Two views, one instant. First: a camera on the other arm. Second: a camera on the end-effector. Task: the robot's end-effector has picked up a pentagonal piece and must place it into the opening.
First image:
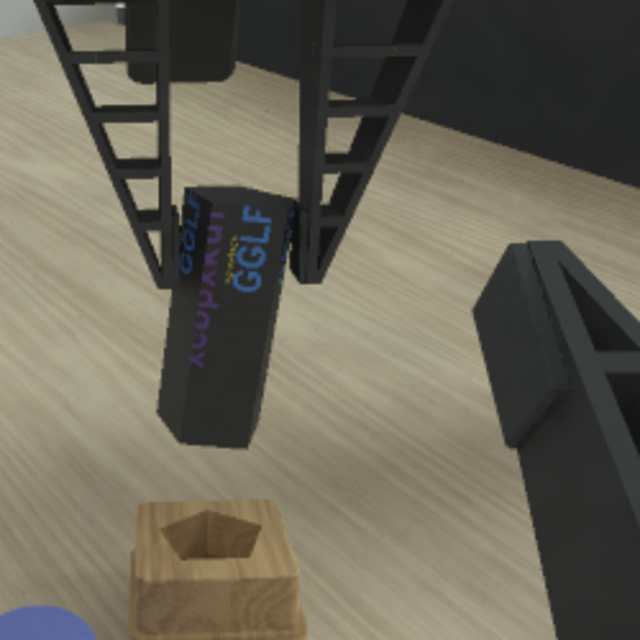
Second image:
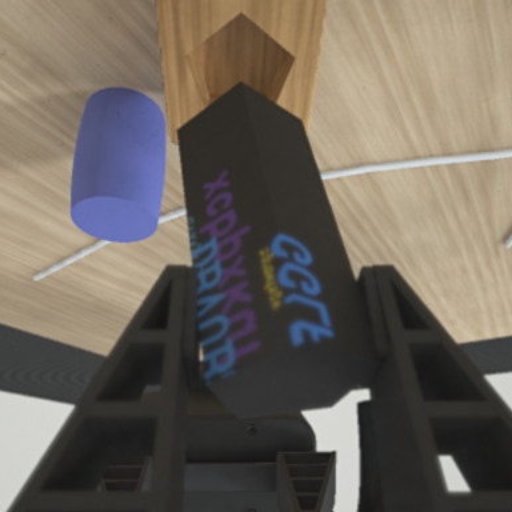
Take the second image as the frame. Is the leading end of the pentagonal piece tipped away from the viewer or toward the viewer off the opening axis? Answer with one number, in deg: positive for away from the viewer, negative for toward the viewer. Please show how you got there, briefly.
If it were straight, the pentagonal piece would be seen about 32° from end-on
It's seen about 38° from end-on
Its back end leans 38 - 32 = 6° away from the viewer, so its leading end points toward the viewer
Final answer: -6

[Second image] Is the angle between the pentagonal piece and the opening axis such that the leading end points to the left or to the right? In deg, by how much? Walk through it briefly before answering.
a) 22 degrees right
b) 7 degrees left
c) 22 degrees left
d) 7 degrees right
Leading end at (239, 142)
50 mm back along its center line: (285, 352)
If it were straight, that would be at (242, 337)
The difference has a component of 44.0 px to the right
At about 6.76 px/mm, that's 44.0 / 6.76 = 6.5 mm
Its back end leans asin(6.5 / 50) = 7° that way, so its leading end points to the left
Final answer: b
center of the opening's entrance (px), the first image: (211, 535)
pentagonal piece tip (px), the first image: (209, 425)
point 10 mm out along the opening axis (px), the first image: (211, 498)
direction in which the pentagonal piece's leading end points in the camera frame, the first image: [-0.11, 0.93, 0.35]
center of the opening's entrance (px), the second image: (239, 75)
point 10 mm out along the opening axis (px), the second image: (240, 95)
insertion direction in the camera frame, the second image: [0.00, -0.79, 0.62]
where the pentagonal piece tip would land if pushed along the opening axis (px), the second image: (238, 75)
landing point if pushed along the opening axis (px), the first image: (210, 535)
